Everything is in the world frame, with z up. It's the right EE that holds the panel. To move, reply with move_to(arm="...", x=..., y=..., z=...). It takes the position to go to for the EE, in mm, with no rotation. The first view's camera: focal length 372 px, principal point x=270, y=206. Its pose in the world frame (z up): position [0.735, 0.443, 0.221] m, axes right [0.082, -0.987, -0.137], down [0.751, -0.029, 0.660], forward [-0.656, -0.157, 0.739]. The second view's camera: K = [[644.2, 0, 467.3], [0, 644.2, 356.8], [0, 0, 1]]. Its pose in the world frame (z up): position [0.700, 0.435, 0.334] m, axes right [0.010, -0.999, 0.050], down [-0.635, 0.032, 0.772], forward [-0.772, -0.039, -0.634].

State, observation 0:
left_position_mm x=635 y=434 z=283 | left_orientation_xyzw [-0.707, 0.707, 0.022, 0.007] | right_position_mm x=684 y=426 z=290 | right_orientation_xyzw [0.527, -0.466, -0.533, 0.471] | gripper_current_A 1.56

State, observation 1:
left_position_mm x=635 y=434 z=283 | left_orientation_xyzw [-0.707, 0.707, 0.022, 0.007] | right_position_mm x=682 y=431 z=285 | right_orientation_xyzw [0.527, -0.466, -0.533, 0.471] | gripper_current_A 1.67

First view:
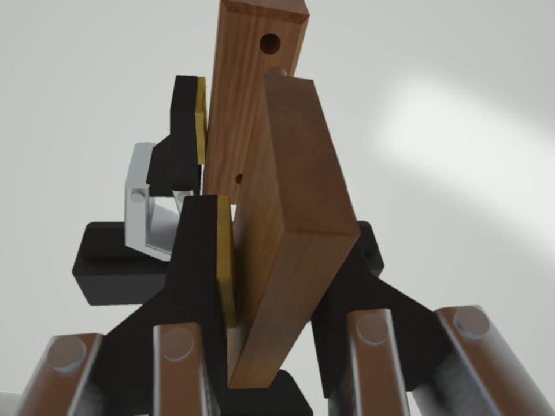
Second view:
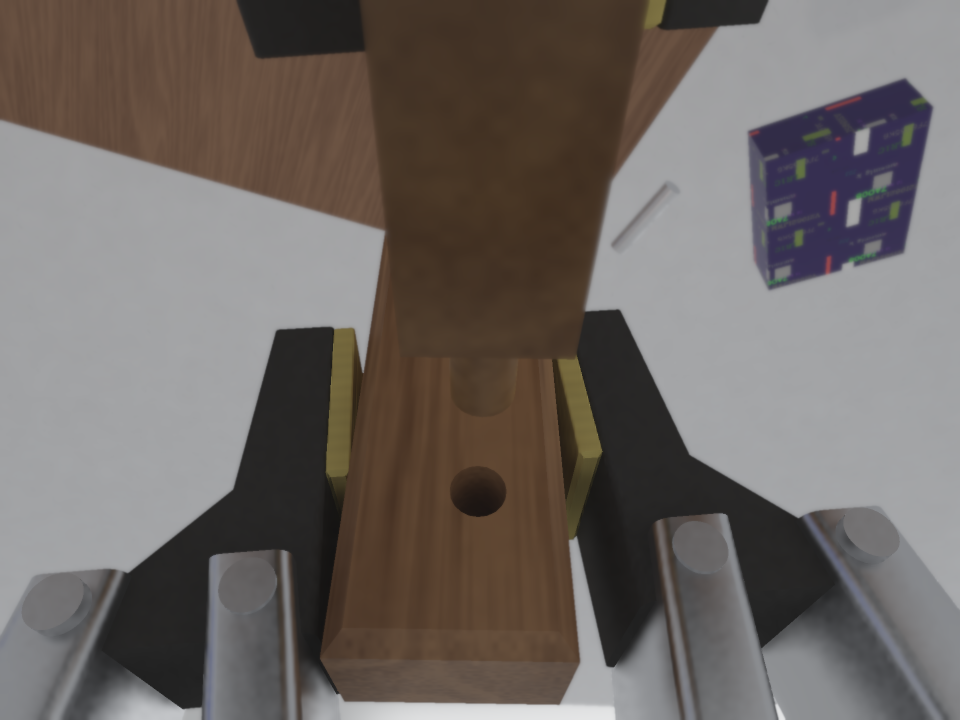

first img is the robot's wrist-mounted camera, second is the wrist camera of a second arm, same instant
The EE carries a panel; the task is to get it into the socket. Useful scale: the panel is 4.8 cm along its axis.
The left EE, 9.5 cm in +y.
move_to(arm="left", x=635, y=529, z=283)
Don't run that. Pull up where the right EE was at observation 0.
x=684 y=426 z=290
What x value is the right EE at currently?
682 mm
